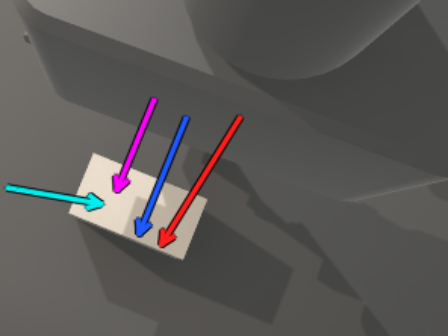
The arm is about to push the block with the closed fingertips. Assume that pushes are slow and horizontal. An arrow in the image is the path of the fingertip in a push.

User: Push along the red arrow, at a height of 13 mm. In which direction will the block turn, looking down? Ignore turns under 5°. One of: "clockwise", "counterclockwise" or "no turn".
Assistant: clockwise
